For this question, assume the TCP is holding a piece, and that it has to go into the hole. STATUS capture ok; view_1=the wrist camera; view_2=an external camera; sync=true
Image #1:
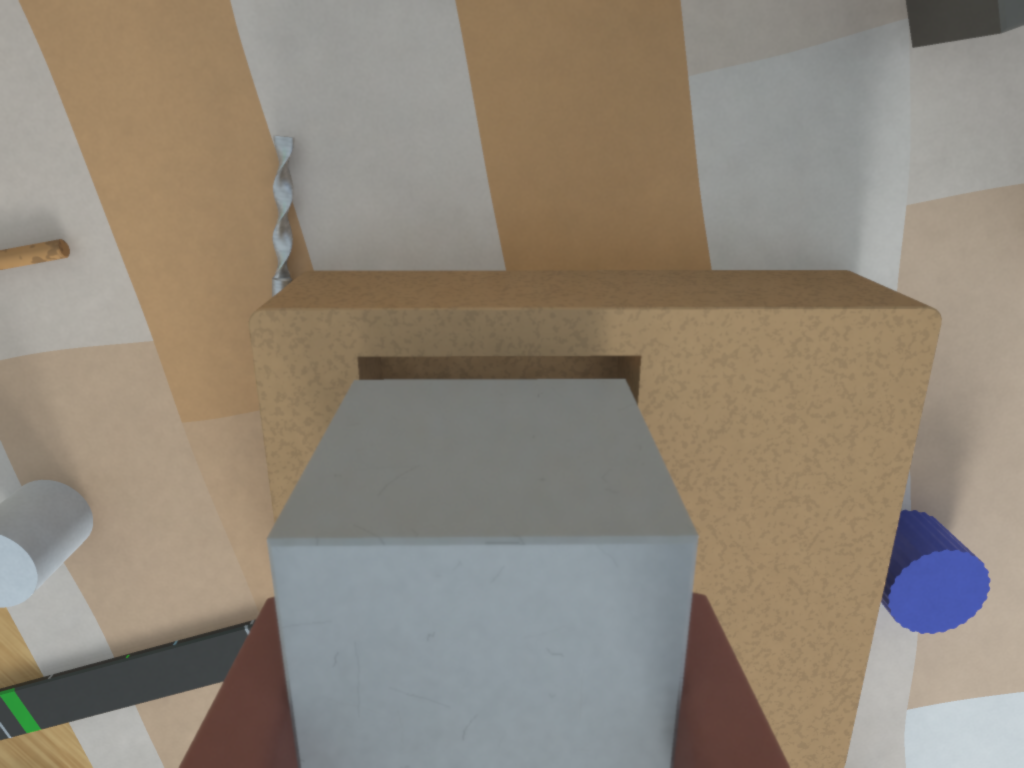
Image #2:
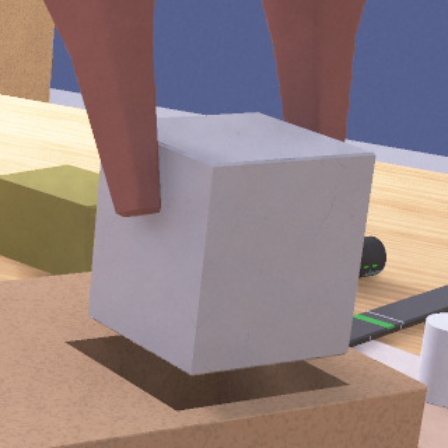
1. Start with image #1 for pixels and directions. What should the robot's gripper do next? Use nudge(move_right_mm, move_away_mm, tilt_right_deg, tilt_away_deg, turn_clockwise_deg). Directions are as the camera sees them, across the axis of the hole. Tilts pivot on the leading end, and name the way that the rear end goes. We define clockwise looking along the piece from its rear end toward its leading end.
nudge(1.7, 0.9, 0, 0, 0)

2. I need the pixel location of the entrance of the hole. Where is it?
[500, 482]

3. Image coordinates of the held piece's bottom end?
[491, 496]

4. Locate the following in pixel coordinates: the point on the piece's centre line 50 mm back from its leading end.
[485, 706]

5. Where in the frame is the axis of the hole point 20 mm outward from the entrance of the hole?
[500, 539]

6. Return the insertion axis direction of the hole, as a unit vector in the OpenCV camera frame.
[-0.02, -0.35, 0.94]

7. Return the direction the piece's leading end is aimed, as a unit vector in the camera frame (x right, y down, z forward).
[-0.01, -0.35, 0.94]

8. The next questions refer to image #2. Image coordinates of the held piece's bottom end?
[215, 335]

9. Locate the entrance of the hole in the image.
[204, 362]

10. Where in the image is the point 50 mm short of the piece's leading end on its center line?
[237, 137]

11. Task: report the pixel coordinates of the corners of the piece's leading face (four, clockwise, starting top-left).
[90, 317], [236, 300], [343, 354], [191, 375]

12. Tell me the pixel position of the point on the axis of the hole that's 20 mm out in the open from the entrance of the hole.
[212, 286]

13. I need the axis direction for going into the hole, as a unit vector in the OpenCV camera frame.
[-0.06, 0.92, 0.39]

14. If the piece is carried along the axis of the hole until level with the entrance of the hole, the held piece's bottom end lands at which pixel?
[212, 363]

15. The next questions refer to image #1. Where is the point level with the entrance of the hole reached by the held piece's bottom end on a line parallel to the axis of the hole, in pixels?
[491, 478]
